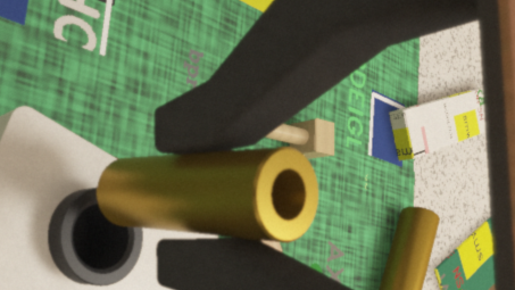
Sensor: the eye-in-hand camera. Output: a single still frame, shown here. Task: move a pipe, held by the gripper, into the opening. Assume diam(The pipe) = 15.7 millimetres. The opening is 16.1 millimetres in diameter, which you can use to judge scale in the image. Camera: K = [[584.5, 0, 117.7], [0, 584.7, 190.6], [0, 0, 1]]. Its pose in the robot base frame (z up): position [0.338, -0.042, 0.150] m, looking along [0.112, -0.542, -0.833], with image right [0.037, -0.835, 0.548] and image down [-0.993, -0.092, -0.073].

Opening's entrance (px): (103, 236)
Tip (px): (125, 191)
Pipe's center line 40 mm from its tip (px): (256, 194)
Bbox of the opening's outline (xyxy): [74, 203, 131, 269]
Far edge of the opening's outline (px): (131, 233)
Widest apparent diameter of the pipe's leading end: 68 px
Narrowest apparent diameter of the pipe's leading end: 56 px
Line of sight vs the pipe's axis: 34°
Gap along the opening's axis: 9.5 mm
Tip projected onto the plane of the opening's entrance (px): (104, 194)
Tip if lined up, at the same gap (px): (125, 235)

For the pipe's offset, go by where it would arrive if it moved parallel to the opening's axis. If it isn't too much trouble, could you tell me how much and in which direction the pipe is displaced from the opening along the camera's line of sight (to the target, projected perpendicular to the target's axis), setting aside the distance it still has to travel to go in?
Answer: 0.9 mm away from the camera

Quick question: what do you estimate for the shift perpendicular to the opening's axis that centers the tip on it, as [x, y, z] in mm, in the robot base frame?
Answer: [-10.0, -0.4, 0.0]

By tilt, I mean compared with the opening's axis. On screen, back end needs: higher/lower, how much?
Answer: Higher, 5°

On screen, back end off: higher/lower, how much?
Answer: Lower, 5°

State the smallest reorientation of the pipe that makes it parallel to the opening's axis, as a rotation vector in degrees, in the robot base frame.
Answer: [0, 5, 0]

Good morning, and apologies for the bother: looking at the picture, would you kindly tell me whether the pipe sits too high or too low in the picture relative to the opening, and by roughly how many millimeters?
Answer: Too high, by 10.0 mm

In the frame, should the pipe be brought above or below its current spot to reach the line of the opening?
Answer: Below
